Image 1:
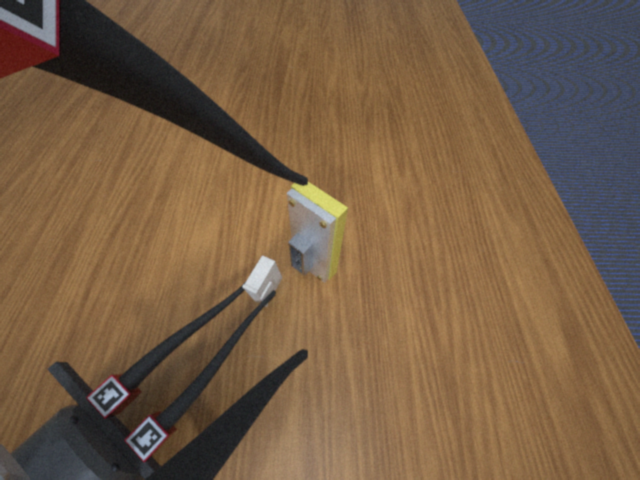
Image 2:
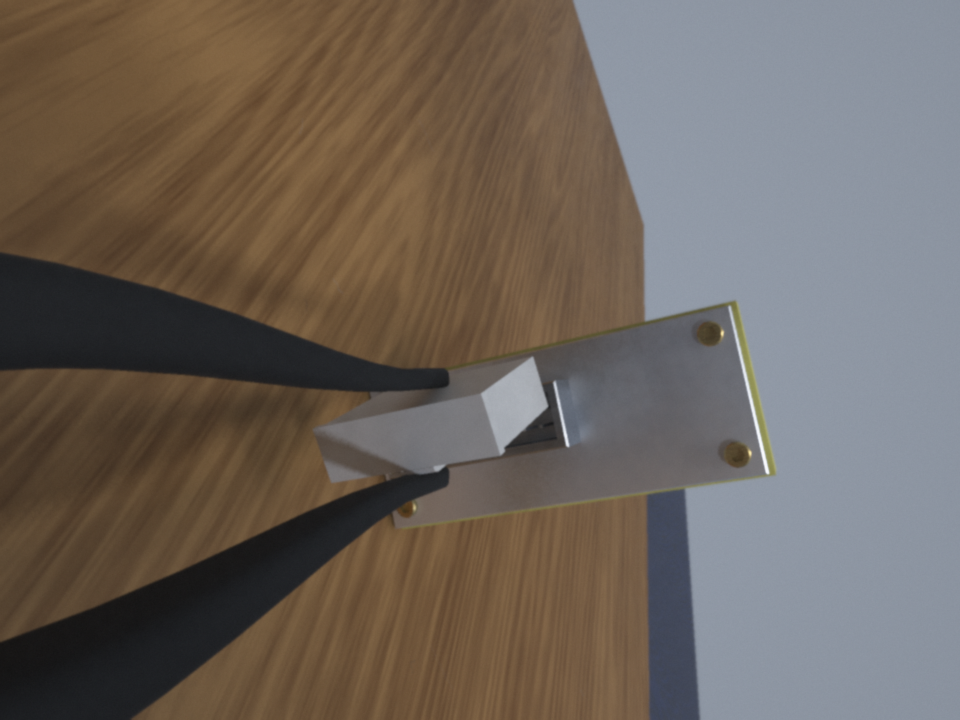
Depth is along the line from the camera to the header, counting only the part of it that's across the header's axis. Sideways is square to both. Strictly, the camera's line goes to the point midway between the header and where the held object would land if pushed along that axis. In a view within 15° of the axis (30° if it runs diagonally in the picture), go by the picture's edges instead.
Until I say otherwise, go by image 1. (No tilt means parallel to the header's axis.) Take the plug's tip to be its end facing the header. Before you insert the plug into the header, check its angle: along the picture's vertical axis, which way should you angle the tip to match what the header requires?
Down
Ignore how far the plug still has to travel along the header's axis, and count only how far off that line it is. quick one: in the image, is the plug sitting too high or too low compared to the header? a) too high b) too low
a
